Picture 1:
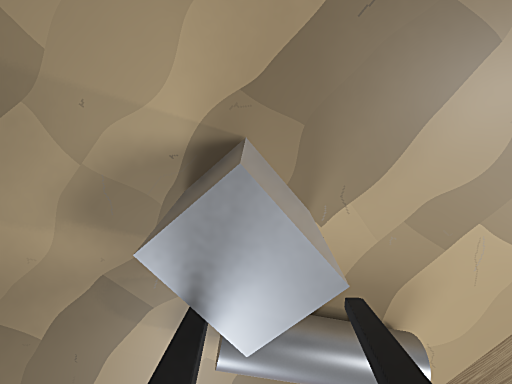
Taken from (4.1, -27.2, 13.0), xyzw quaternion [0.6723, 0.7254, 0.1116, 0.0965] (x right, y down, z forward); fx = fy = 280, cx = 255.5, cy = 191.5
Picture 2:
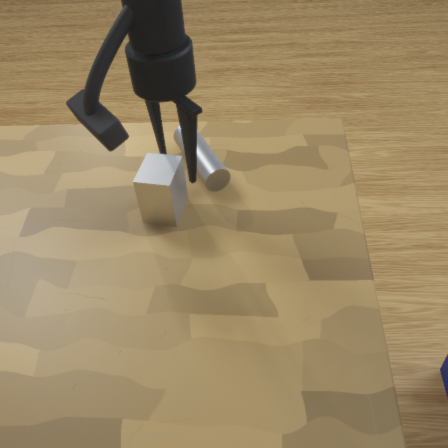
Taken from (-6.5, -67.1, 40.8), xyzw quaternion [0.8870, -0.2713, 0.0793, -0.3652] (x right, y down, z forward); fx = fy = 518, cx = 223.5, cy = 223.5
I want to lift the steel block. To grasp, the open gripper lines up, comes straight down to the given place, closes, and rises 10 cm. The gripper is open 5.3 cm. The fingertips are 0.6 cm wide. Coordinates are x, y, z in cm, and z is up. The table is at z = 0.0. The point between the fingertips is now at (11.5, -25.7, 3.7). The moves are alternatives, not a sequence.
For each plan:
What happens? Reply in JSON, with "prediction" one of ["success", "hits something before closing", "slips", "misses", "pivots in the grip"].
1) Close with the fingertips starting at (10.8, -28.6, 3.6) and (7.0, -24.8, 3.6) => {"prediction": "success"}
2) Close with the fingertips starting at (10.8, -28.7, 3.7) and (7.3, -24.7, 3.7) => {"prediction": "success"}
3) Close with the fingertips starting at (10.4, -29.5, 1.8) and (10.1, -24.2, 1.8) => {"prediction": "slips"}
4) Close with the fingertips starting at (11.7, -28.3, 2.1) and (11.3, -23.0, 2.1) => {"prediction": "slips"}
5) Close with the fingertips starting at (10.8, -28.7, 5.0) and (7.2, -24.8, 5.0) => {"prediction": "success"}
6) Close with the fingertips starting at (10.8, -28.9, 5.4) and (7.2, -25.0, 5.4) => {"prediction": "success"}
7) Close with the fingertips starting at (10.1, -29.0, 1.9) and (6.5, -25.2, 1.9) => {"prediction": "success"}
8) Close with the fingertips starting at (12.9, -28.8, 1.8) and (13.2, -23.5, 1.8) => {"prediction": "misses"}
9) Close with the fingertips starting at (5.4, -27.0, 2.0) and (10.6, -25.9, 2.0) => {"prediction": "hits something before closing"}
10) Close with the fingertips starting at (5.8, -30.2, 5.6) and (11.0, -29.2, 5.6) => {"prediction": "slips"}
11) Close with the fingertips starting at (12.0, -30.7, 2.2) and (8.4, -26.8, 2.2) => {"prediction": "hits something before closing"}
